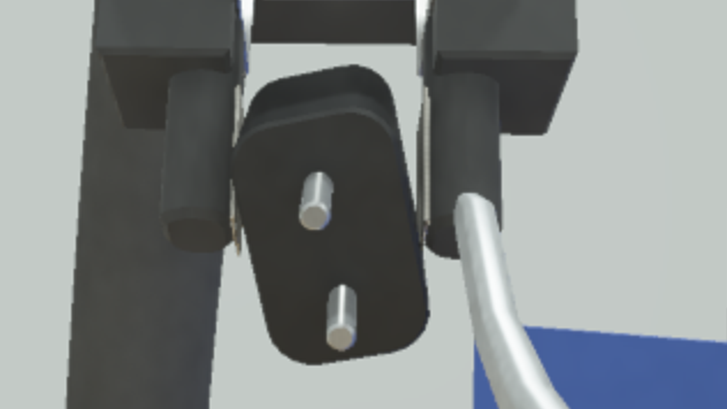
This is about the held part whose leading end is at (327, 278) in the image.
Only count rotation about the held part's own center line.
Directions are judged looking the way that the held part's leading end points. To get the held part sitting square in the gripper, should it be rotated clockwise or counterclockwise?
counterclockwise
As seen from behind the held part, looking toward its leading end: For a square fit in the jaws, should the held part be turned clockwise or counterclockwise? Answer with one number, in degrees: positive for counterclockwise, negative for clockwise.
13
